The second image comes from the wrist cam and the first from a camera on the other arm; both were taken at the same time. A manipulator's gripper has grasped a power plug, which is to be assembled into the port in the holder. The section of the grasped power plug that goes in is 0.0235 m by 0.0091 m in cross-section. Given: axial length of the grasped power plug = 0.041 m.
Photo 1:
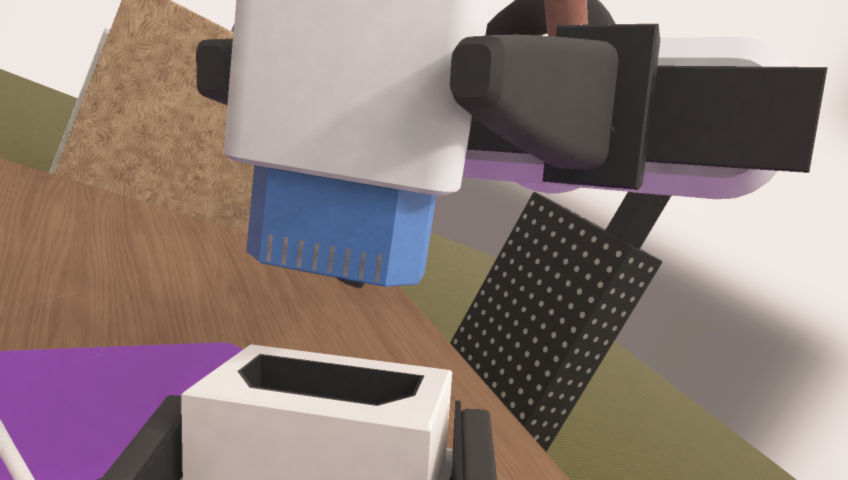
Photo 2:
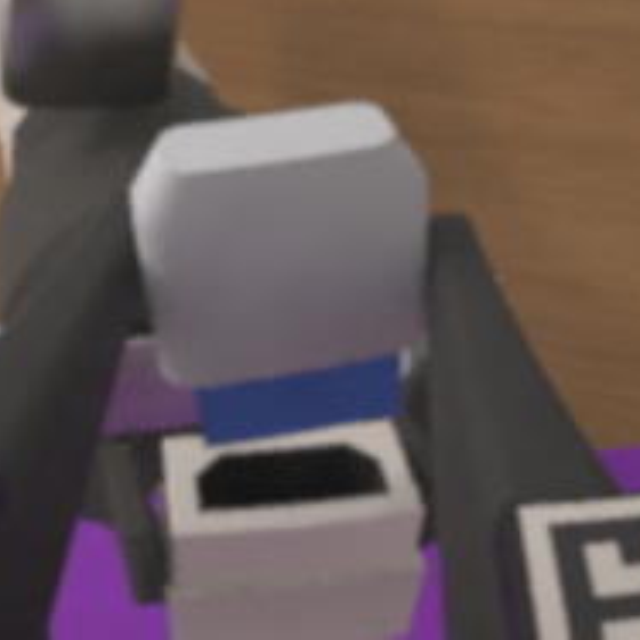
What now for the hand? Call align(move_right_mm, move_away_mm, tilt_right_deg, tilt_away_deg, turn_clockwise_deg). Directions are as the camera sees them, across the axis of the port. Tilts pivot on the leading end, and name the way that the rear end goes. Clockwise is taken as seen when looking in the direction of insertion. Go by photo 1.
align(-0.3, -0.8, -5, 2, 2)
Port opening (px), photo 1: (327, 379)
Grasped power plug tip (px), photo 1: (332, 267)
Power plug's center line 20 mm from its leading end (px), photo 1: (351, 115)
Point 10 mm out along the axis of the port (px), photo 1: (329, 308)
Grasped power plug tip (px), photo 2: (296, 408)
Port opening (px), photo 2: (289, 476)
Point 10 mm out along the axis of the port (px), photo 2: (292, 430)
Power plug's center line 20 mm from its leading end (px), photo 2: (286, 292)
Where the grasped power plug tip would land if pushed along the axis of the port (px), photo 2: (290, 481)
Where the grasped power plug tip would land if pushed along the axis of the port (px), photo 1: (329, 376)
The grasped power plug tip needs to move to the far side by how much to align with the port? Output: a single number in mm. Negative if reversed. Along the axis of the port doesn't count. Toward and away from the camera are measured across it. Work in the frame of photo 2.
1
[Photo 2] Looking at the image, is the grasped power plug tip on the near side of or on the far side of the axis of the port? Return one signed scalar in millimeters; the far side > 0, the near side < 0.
-1
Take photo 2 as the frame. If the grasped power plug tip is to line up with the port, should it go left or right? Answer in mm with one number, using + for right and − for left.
0
